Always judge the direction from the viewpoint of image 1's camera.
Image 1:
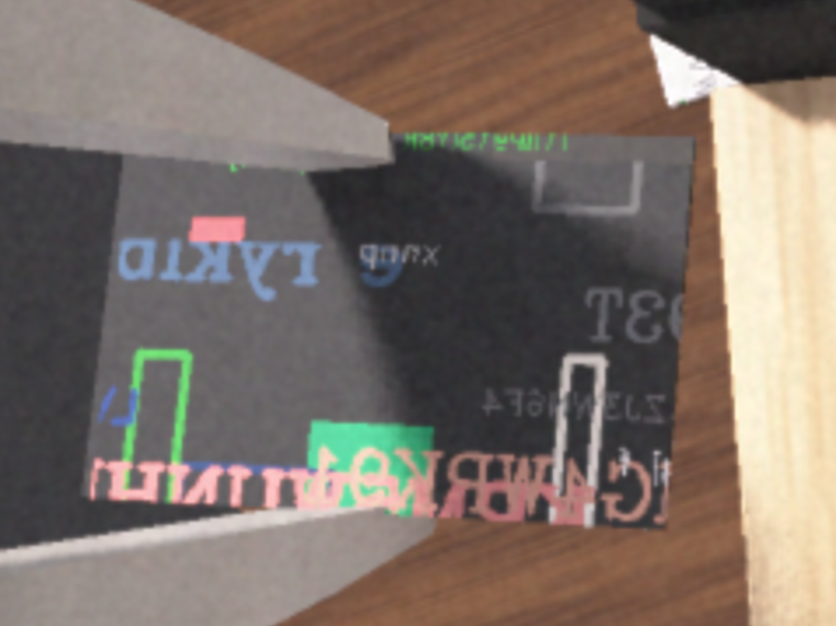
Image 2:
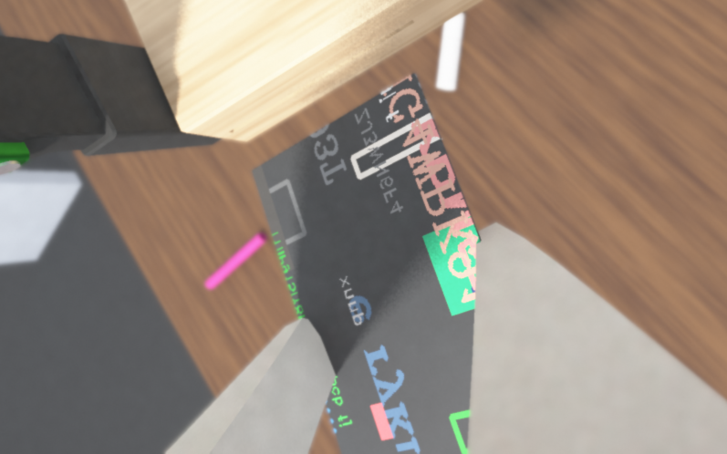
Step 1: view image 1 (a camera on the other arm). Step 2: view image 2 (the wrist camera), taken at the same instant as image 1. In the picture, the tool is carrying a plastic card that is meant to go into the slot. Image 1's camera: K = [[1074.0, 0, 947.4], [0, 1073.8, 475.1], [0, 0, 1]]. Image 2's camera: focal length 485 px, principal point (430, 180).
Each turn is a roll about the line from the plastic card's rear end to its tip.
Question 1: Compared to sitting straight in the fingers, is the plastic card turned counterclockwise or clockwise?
Clockwise
